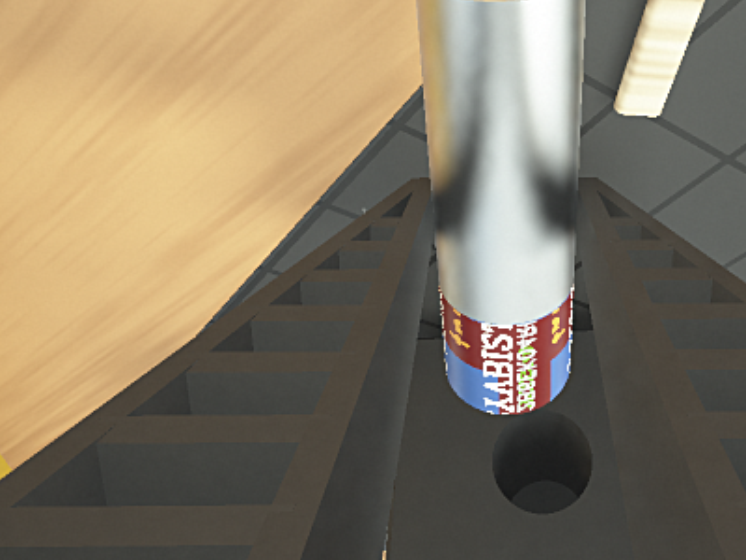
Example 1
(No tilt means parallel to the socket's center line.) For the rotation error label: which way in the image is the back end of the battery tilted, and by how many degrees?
Right, 3°
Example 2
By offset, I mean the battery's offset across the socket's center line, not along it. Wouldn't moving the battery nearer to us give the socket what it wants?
No
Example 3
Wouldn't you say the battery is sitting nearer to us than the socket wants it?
Yes
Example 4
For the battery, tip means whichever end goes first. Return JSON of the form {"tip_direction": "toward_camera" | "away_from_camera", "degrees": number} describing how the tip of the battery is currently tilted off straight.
{"tip_direction": "toward_camera", "degrees": 14}
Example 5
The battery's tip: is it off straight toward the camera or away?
Toward, by 14°.
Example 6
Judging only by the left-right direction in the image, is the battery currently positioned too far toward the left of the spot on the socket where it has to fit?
Yes
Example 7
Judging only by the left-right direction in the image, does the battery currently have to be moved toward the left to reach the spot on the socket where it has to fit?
No
